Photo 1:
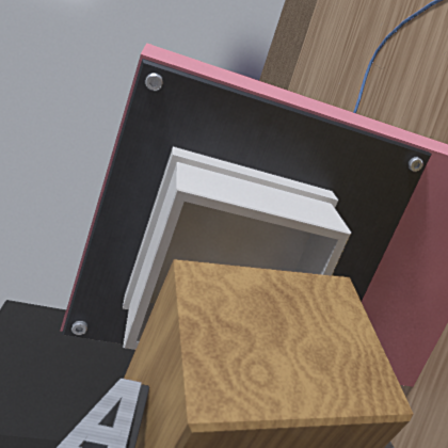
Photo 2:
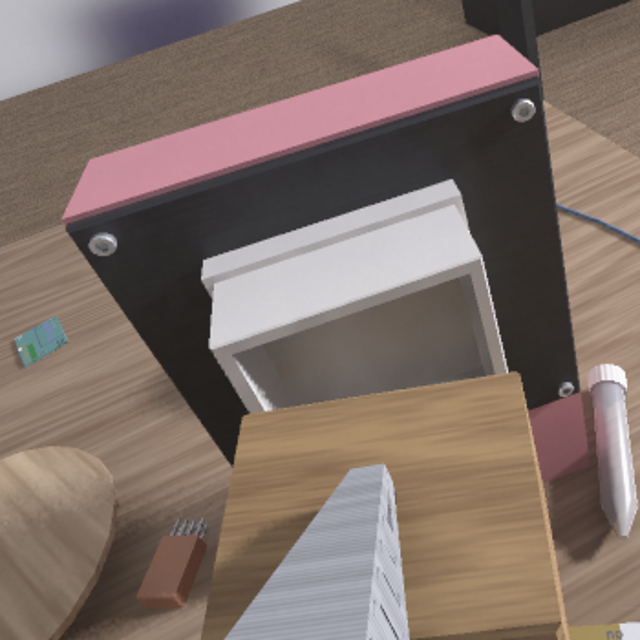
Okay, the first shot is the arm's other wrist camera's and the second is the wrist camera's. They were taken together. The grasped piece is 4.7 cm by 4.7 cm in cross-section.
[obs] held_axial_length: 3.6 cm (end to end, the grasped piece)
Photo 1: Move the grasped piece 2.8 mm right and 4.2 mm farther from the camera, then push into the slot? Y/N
No. Tilt the grasped piece's back end 16° closer to the camera, pivoting on its leading end. Then make that move, and push it straight in.

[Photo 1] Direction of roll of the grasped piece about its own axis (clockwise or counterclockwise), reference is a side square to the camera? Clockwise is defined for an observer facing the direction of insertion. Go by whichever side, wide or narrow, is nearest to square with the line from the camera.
clockwise
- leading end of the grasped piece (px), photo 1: (234, 327)
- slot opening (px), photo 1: (237, 290)
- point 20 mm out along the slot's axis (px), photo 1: (246, 336)
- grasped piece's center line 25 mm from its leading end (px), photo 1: (253, 426)
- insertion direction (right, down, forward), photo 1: [-0.18, -0.32, 0.93]
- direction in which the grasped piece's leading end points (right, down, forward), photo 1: [-0.23, -0.55, 0.80]
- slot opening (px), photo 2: (385, 392)
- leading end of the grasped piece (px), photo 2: (410, 453)
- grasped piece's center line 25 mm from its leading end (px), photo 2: (413, 601)
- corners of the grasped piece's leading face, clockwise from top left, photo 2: (250, 413), (513, 371), (538, 485), (334, 514)
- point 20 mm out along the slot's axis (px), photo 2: (403, 469)
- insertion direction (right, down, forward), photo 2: [-0.25, -0.52, 0.82]
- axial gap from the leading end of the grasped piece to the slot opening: 20.4 mm
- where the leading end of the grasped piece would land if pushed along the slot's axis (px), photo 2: (390, 375)
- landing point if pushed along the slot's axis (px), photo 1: (226, 281)

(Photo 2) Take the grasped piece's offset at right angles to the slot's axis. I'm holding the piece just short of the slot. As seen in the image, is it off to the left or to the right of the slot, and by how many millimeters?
To the right, 2.0 mm

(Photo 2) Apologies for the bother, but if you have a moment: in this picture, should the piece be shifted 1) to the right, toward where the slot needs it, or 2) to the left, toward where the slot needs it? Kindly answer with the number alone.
2
